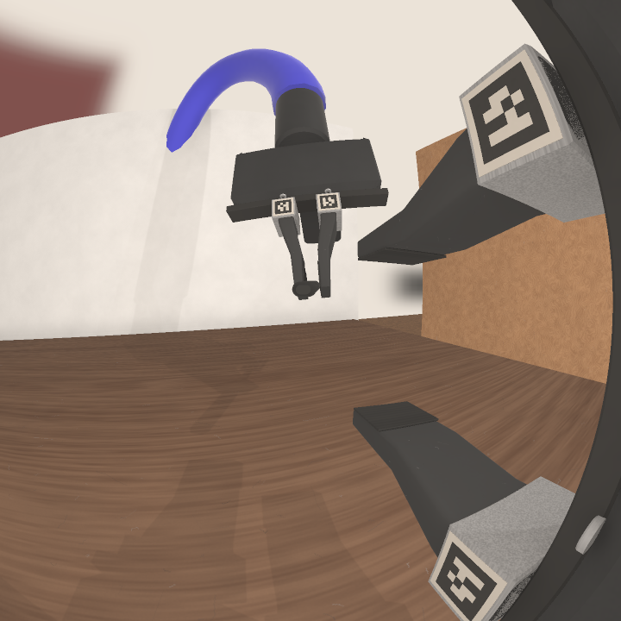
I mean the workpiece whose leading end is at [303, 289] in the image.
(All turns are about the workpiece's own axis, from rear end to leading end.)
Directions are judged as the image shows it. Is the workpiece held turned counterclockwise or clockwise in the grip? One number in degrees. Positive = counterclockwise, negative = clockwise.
-5

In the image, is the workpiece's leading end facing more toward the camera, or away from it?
toward
